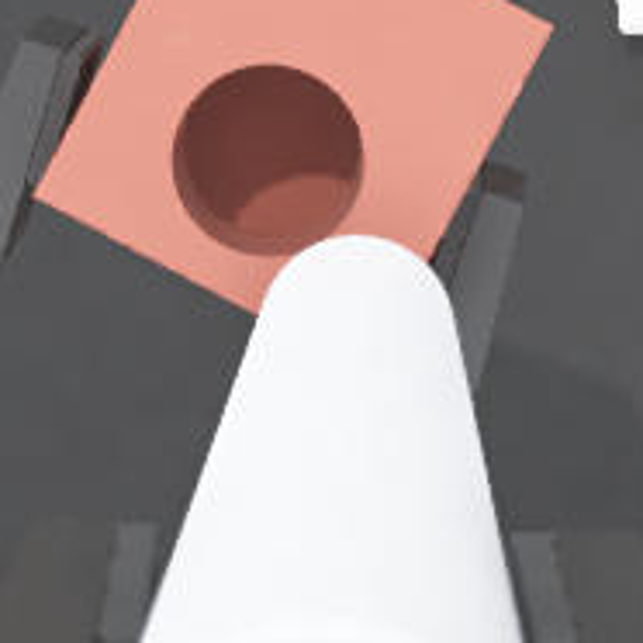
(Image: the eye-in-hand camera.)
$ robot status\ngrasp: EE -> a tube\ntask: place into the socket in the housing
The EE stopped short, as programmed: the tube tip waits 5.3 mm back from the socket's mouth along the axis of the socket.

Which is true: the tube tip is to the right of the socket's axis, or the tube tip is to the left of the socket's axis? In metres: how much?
Right, 0.0085 m

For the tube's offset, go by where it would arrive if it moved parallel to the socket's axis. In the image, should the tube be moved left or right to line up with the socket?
Left

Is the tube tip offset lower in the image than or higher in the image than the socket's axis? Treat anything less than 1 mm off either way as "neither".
Lower

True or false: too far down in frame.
True

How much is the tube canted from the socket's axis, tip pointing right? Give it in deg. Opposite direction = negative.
+1.7

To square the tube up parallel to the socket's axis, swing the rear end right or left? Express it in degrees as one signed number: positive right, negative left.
+1.7

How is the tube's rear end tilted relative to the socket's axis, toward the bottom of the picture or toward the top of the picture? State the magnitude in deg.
Down, 0.2°
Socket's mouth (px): (268, 160)
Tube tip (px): (356, 332)
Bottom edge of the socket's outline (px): (268, 257)
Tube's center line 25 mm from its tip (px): (353, 376)
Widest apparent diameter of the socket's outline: 193 px
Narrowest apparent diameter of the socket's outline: 191 px
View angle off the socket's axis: 4.3°
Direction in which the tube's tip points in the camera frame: [0.04, -0.04, 1.00]
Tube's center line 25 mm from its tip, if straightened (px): (362, 375)
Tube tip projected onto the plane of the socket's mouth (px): (355, 324)
